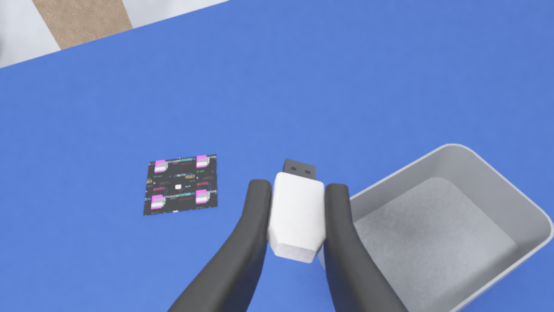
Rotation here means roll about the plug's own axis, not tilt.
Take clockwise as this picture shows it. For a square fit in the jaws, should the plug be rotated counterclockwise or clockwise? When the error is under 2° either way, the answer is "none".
Counterclockwise
